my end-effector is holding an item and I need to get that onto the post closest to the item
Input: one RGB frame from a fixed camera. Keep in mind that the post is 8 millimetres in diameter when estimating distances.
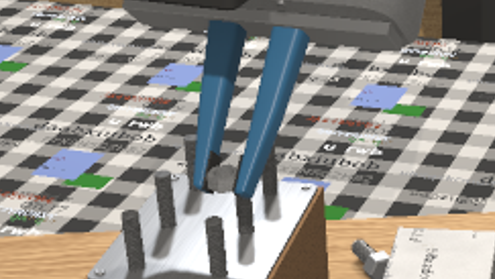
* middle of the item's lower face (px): [225, 186]
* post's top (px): [213, 219]
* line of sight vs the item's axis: 62°
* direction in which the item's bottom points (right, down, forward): [0.02, 0.86, 0.51]
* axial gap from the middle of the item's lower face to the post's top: 1.26 cm
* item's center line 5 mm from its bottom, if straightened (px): [224, 175]
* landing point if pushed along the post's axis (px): [227, 211]
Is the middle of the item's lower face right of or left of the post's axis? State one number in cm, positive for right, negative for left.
+0.65
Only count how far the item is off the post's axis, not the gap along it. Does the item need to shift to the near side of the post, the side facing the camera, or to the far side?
near
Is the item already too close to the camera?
No
